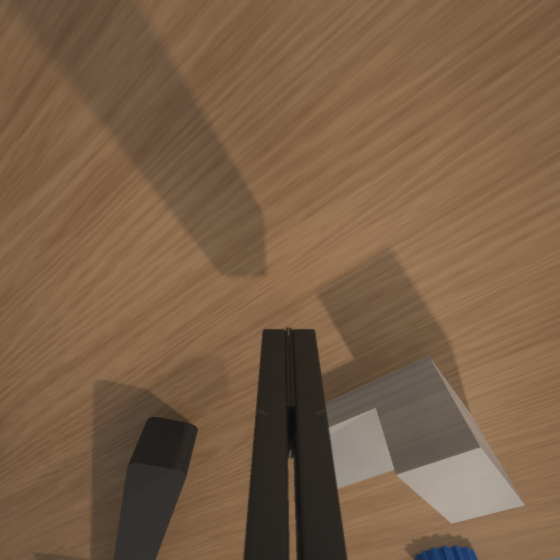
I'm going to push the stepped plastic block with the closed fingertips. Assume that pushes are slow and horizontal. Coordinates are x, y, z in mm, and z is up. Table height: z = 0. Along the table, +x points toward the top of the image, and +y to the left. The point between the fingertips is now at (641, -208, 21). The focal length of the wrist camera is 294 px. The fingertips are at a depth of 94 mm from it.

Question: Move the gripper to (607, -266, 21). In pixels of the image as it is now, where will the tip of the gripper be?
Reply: (439, 418)

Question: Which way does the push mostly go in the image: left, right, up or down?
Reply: right

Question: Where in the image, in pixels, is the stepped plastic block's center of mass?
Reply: (404, 439)

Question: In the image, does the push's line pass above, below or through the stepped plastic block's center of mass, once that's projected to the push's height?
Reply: Above it

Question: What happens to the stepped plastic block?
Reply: It slides, and turns clockwise by about 20° (seen from above).
